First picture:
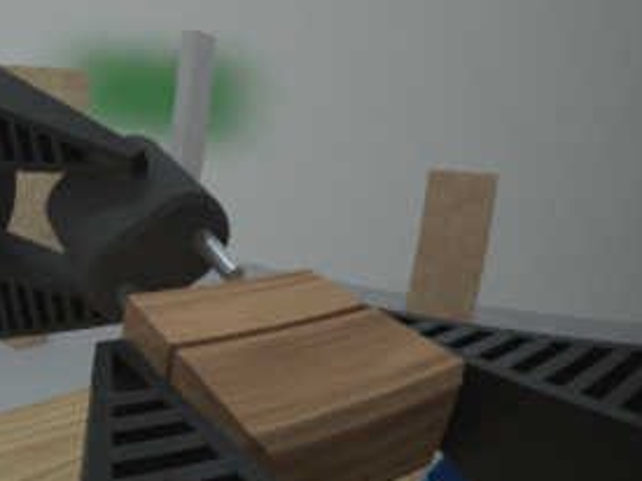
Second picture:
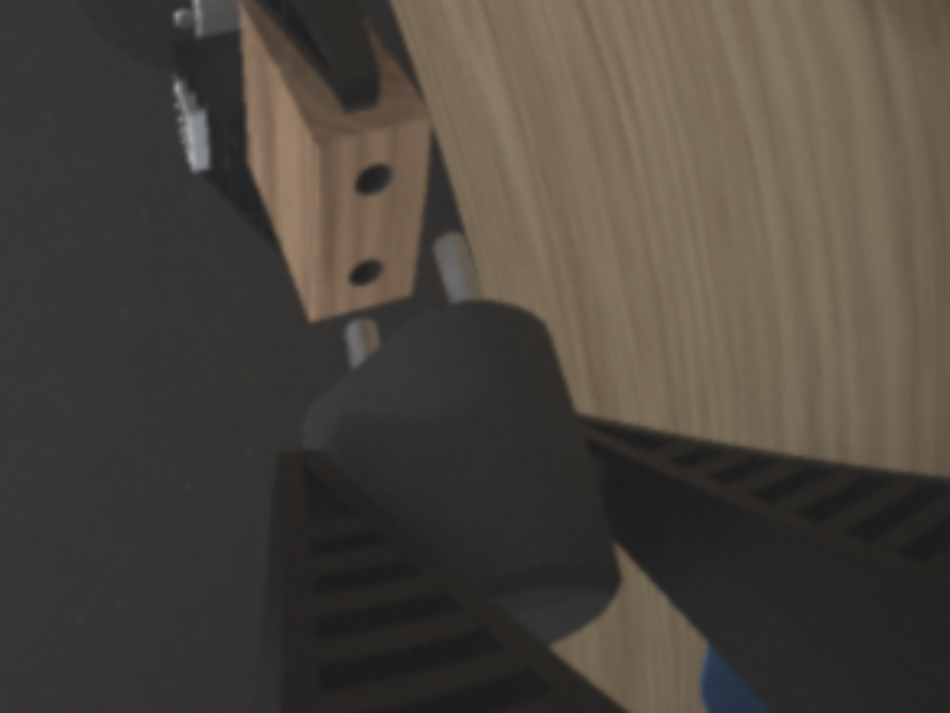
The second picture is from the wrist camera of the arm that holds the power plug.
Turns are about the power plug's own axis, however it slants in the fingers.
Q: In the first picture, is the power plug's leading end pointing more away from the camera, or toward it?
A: toward
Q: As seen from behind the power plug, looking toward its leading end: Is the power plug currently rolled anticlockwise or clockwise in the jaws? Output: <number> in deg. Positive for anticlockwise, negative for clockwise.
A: -22
